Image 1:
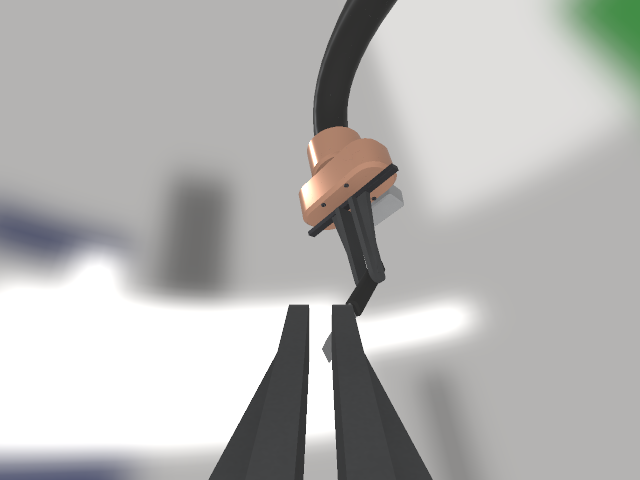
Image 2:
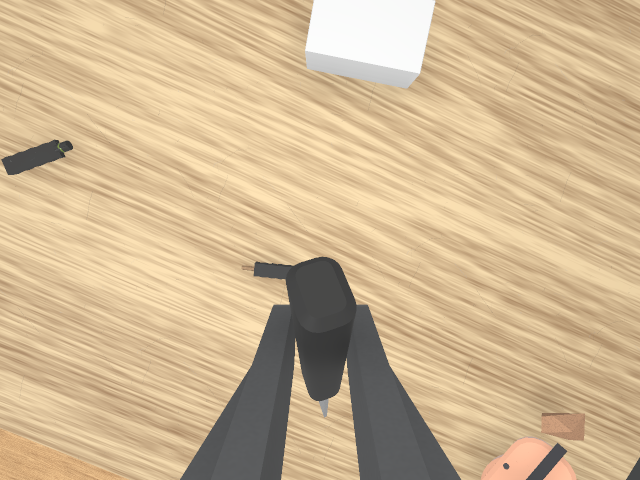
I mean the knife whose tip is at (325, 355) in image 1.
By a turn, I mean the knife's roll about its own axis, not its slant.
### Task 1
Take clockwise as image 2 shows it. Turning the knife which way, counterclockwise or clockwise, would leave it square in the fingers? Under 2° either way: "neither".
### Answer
Clockwise
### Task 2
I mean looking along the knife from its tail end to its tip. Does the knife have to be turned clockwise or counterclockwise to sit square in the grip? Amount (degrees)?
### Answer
Clockwise, 19°
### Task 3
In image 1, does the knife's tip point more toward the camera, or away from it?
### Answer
Toward
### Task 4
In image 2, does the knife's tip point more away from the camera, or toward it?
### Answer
Away
